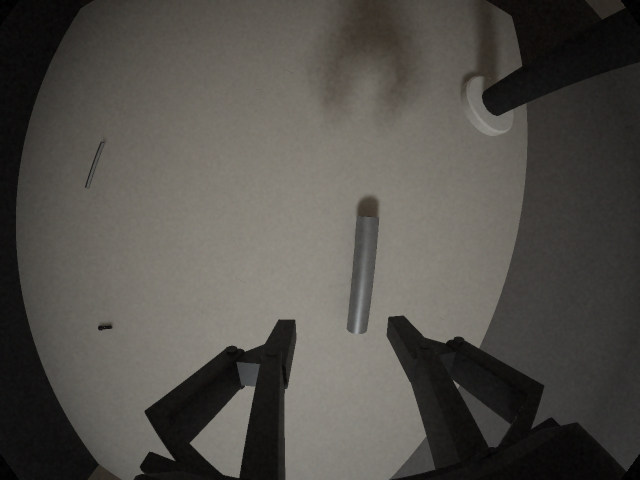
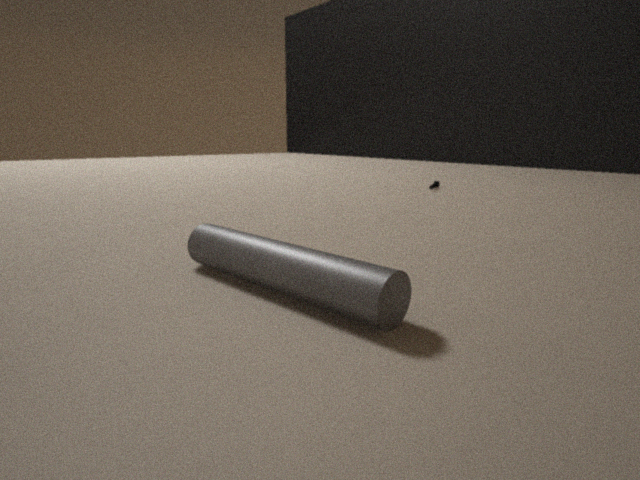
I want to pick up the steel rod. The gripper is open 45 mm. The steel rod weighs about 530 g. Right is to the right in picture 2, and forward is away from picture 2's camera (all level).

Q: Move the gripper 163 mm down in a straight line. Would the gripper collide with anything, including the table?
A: Yes.
